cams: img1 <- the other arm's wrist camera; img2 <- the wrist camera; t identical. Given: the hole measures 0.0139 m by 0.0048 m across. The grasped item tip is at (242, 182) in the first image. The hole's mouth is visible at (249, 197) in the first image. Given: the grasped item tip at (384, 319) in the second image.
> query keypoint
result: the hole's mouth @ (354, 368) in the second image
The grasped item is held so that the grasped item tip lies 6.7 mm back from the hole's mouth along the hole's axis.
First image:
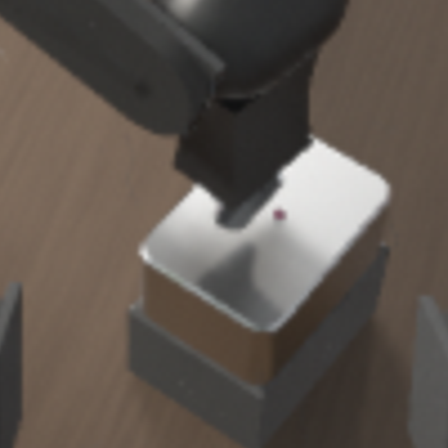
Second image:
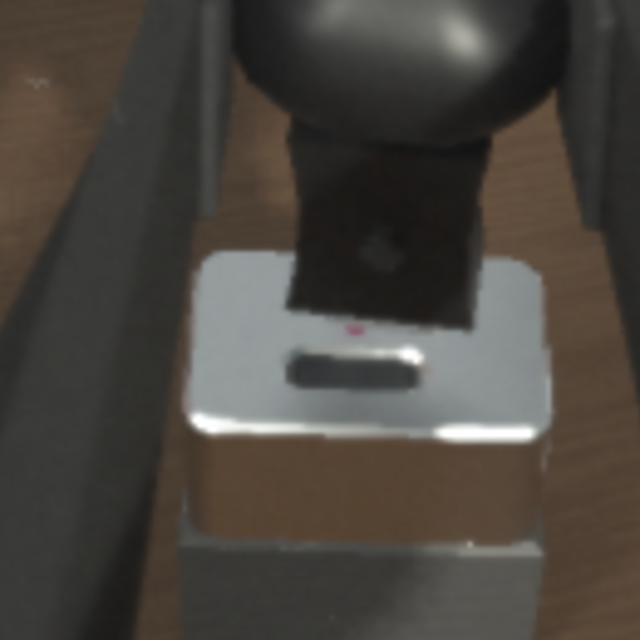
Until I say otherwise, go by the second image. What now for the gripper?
Swing the grasped item's top 2.7° away from the camera, pivoting on its tip. Turn it 6.8° counterclockwise, as seen from its top. Shift the grasped item 2.6 mm left. Then slide it straight in.
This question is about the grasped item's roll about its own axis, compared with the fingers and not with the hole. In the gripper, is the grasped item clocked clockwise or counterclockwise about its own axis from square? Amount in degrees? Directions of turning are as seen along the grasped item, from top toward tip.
clockwise, 6.8°
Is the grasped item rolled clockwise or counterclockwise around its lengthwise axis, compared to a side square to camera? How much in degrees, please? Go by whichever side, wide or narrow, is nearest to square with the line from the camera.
clockwise, 4.6°
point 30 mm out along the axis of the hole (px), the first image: (261, 70)
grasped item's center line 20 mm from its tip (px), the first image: (244, 93)
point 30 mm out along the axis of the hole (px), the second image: (365, 133)
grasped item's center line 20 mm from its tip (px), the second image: (392, 167)
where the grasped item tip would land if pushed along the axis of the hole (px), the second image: (381, 368)
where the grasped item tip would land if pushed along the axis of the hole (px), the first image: (240, 208)
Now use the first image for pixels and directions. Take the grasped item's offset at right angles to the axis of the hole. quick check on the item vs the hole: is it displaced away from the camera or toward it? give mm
toward the camera, 2.3 mm
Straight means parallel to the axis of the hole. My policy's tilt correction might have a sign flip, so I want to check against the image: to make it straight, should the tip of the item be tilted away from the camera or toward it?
The tip should be tilted away from the camera.
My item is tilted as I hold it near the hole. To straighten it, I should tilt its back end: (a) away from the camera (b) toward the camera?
b
